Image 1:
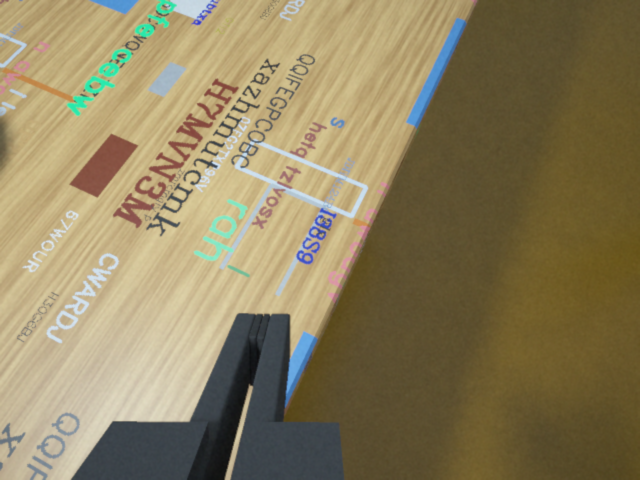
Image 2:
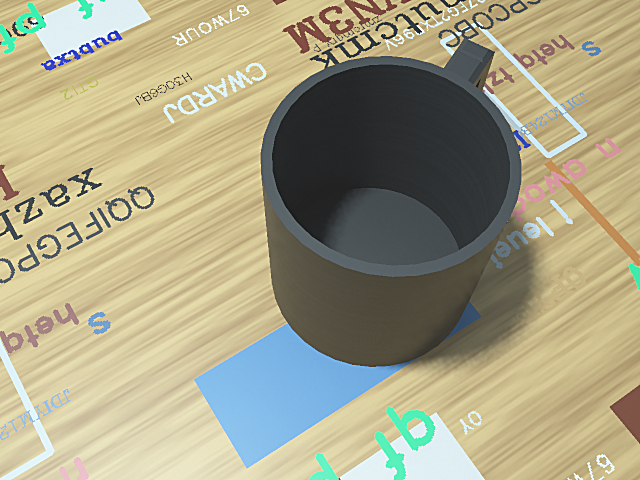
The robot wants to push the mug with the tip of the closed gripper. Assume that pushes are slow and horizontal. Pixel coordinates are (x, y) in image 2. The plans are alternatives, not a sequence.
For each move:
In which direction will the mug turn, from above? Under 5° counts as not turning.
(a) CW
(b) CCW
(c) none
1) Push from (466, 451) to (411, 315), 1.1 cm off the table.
c
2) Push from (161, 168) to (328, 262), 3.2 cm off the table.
b
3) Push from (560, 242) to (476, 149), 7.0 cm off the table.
b
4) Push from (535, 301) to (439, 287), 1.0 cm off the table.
a
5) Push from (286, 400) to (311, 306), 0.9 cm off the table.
a
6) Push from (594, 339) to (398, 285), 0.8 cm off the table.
a
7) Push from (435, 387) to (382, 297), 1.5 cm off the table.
a
